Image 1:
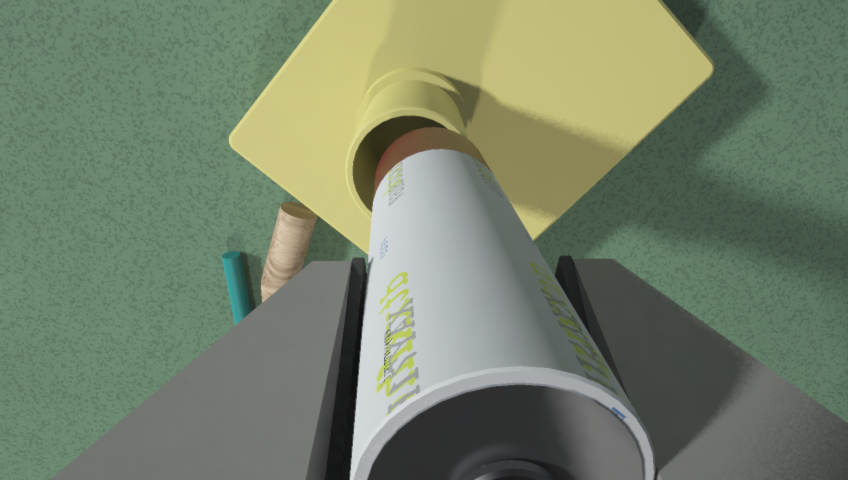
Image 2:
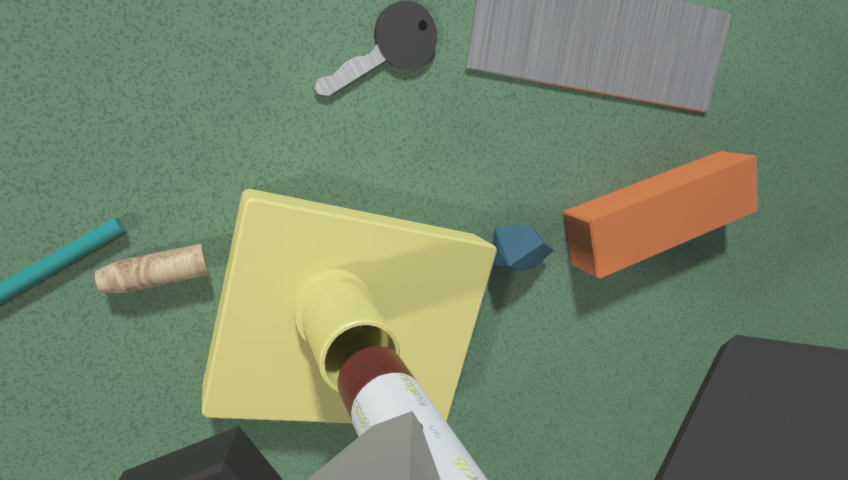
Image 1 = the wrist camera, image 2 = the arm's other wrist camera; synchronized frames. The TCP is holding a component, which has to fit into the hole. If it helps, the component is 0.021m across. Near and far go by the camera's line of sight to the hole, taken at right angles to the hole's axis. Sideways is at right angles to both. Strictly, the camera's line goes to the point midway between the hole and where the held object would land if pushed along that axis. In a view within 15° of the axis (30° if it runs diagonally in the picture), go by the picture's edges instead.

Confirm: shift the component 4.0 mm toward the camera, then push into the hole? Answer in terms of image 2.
Not yet. Tilt the component's rear end 3° toward the camera, pivoting on its leading end. Then make that move, and guide it straight in.
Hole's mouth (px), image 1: [410, 173]
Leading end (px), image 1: [431, 183]
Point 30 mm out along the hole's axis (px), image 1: [407, 235]
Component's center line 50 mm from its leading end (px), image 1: [466, 333]
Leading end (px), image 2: [371, 377]
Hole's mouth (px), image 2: [361, 359]
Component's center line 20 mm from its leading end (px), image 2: [393, 415]
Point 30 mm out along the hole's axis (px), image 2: [390, 411]
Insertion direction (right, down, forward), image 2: [-0.35, -0.25, 0.90]
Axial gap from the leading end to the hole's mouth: 5.4 mm
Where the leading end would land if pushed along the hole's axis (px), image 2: [366, 368]
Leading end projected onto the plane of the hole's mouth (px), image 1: [431, 174]
